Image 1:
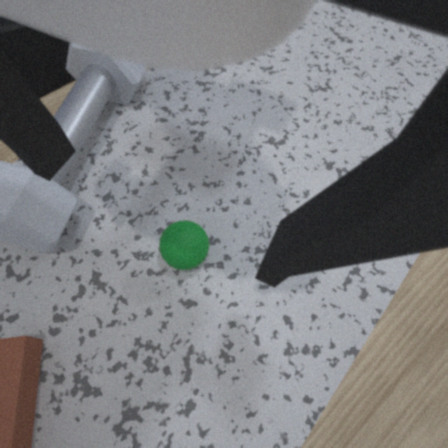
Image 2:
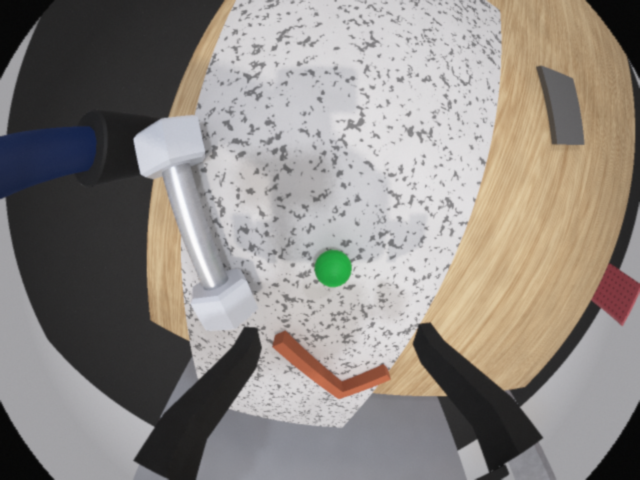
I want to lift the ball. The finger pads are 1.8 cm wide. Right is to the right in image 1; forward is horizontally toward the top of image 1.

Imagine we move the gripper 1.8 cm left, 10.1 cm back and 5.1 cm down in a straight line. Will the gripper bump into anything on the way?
No.
